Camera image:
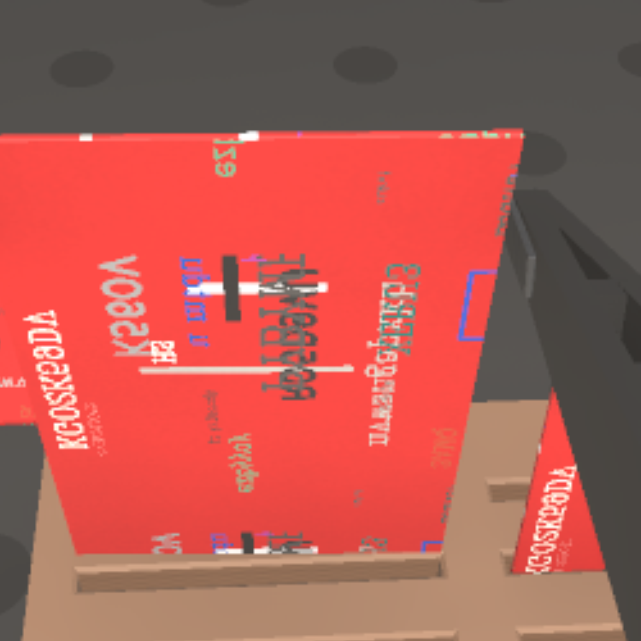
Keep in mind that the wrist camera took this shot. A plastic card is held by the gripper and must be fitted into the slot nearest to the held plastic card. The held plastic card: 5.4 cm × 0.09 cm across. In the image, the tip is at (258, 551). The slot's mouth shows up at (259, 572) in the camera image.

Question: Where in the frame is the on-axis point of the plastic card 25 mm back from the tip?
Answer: (253, 465)
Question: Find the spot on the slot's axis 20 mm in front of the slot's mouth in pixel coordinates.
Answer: (256, 497)
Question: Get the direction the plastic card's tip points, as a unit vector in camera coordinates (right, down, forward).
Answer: [0.02, 0.66, 0.75]
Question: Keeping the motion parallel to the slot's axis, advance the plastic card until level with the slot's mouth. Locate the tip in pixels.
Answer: (259, 581)
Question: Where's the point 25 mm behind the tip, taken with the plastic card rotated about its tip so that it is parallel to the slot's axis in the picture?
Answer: (254, 449)
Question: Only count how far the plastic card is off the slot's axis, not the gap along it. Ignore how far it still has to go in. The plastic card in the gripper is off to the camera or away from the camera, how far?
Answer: To the camera, 1.6 mm.
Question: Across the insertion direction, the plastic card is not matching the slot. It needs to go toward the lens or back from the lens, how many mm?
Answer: Back from the lens, 1.6 mm.
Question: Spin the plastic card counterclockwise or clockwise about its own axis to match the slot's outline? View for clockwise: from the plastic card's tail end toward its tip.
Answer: Counterclockwise
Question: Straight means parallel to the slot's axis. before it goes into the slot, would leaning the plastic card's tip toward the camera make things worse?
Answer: no
